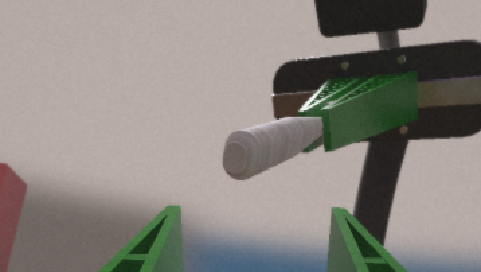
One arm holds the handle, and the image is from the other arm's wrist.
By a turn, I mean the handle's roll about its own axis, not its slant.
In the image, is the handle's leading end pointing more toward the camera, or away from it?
Toward
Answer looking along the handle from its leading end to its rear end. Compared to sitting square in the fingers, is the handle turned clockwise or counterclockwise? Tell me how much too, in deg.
18° clockwise
